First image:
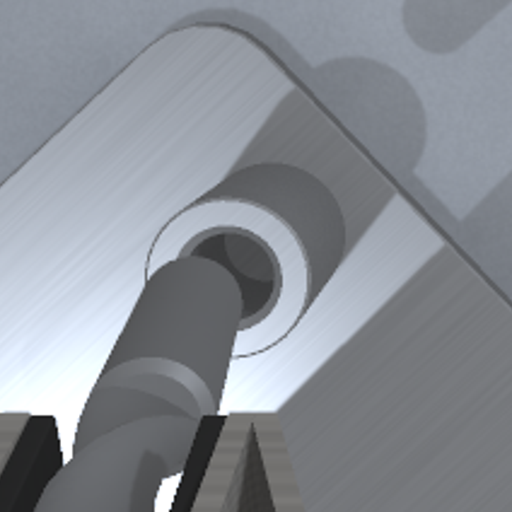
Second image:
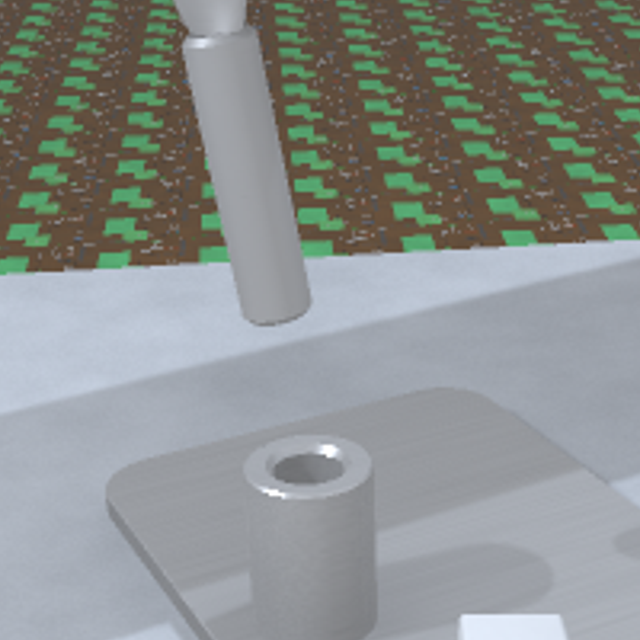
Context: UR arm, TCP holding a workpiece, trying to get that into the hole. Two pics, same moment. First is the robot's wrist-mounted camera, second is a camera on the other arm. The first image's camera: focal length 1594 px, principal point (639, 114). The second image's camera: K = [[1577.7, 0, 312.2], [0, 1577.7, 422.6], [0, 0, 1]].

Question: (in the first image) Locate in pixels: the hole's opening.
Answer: (227, 279)

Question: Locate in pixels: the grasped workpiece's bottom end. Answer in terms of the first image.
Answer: (192, 302)

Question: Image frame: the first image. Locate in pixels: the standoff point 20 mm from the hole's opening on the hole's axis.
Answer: (185, 320)

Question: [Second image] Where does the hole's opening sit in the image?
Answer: (308, 463)

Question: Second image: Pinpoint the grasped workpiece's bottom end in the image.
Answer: (278, 315)

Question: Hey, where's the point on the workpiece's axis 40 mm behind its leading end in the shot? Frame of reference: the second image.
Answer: (218, 36)

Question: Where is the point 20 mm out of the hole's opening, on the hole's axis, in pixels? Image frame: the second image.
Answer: (302, 343)

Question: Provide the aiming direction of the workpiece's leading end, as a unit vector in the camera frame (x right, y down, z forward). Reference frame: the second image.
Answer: [0.19, 0.89, 0.40]

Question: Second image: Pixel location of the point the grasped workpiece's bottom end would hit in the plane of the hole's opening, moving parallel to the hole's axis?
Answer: (287, 472)

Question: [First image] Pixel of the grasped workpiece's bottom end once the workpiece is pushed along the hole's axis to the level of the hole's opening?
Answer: (245, 251)

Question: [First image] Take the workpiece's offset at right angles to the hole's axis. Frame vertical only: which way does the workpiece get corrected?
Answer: Toward the bottom

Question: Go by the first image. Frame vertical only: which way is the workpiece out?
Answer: Toward the top

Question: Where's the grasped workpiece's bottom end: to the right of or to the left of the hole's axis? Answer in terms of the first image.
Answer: right

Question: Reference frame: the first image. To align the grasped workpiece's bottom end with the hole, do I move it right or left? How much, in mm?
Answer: left, 2 mm

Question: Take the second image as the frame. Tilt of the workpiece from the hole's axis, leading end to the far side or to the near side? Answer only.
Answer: near side

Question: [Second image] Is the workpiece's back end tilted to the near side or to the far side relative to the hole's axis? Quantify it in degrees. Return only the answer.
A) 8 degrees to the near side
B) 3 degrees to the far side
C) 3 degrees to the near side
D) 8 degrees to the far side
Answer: B

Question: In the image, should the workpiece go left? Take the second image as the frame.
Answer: No
